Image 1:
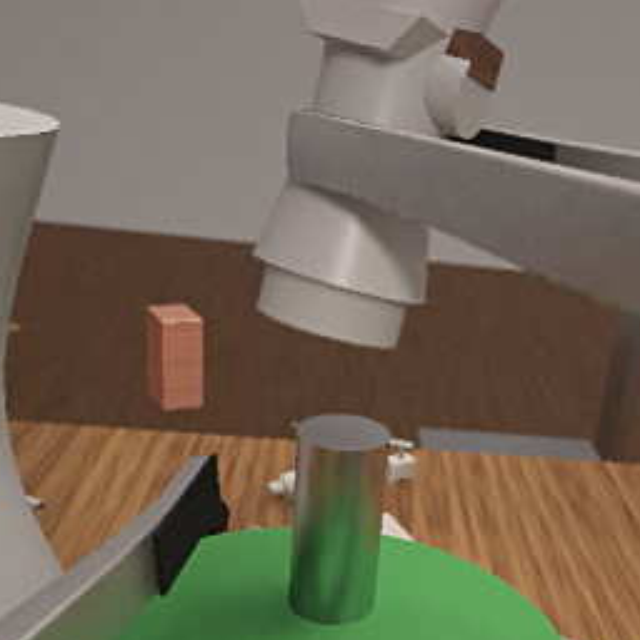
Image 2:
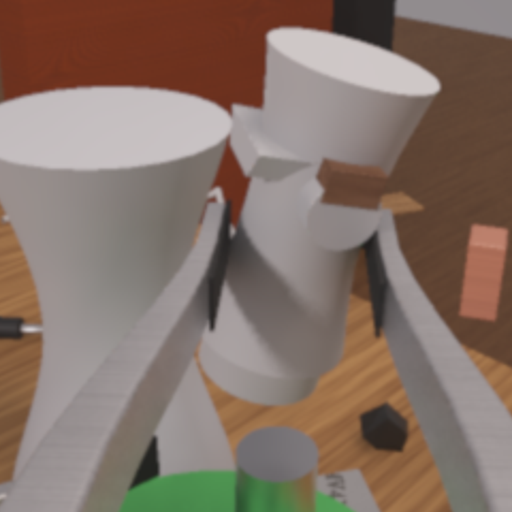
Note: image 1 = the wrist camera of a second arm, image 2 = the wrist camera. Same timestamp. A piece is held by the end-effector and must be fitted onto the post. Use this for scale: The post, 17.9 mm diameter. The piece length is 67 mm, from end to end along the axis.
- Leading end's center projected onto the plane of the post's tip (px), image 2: [257, 446]
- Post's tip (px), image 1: [344, 432]
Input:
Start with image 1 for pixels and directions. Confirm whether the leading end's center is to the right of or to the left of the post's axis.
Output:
Left
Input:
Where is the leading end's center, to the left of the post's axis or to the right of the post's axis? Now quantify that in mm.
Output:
Left, 4 mm
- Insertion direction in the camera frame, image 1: [-0.13, 0.90, 0.42]
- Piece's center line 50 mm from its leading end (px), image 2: [327, 146]
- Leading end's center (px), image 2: [258, 365]
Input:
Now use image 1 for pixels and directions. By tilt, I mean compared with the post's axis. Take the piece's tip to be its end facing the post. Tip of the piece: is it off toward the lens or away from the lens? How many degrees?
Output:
Toward the lens, 9°
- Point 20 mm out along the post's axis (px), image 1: [351, 332]
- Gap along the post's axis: 21 mm
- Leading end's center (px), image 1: [327, 326]
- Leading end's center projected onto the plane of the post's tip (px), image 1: [320, 433]
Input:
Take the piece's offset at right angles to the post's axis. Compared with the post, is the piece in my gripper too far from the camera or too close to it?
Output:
It's too close to the camera.
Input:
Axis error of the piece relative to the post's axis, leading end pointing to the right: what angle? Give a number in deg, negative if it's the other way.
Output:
-11
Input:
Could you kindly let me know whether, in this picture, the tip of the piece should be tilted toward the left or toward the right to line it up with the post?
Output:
The tip should be tilted toward the right.
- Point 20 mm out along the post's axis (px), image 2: [279, 375]
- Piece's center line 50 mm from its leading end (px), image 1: [401, 38]
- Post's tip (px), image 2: [277, 452]
